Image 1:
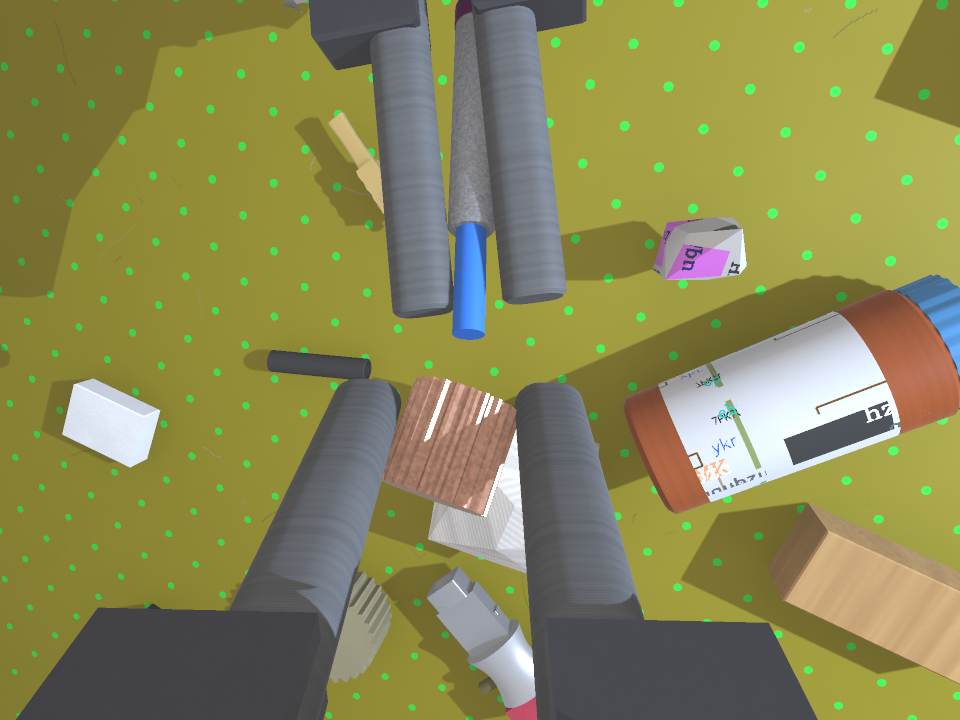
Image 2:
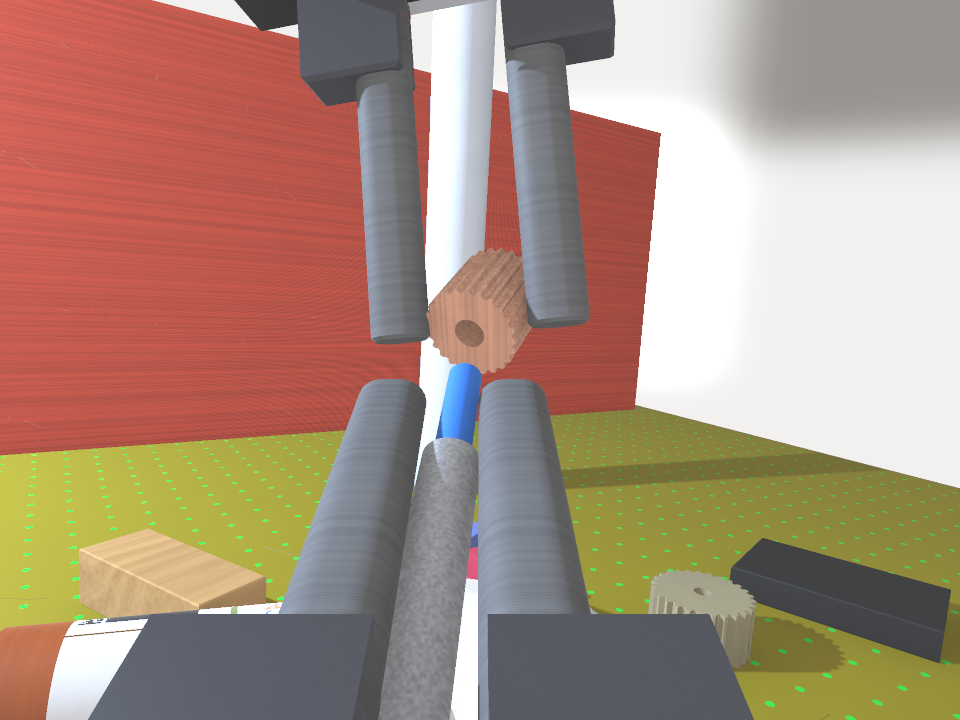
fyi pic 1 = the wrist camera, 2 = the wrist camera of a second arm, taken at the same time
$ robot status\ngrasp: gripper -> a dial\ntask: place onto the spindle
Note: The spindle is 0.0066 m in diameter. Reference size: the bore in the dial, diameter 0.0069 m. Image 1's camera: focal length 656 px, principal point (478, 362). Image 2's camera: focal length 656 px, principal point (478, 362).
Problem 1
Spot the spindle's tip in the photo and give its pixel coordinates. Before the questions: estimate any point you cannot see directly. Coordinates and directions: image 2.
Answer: (465, 376)

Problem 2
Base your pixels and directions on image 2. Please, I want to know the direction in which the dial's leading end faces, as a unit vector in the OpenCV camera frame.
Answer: [-0.38, 0.56, -0.73]

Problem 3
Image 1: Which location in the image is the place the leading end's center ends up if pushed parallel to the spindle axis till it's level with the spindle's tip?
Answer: (469, 332)

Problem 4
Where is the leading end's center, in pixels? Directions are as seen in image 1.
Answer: (467, 398)

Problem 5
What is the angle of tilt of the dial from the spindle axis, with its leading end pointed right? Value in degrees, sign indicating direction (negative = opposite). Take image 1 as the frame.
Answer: 18

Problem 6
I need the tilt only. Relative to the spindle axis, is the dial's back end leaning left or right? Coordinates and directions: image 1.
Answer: Left

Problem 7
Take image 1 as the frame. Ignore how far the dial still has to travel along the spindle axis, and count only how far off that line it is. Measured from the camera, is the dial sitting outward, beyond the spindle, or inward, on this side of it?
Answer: Inward

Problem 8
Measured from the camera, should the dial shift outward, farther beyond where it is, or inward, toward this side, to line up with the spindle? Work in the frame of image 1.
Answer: Outward

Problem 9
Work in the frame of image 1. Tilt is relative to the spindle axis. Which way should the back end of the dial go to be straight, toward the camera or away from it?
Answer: Toward the camera, by 2°.

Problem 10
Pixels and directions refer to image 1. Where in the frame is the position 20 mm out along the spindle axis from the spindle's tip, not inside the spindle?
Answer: (465, 432)

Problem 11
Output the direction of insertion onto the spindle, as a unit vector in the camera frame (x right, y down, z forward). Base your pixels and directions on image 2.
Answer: [-0.09, 0.58, -0.81]

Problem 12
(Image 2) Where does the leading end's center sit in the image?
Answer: (469, 333)

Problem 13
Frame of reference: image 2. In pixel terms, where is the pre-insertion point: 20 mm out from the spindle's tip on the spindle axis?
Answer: (474, 323)

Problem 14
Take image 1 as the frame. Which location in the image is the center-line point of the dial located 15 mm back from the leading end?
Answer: (441, 471)

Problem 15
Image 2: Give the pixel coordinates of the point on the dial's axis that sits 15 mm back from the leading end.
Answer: (494, 299)

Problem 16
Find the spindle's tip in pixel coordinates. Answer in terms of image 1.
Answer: (468, 334)

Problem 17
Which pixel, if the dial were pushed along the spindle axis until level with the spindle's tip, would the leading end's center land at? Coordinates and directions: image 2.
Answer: (462, 370)

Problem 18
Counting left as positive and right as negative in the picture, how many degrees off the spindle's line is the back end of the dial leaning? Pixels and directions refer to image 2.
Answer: -17°

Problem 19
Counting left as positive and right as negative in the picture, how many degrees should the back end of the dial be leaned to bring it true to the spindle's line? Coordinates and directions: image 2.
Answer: 17°
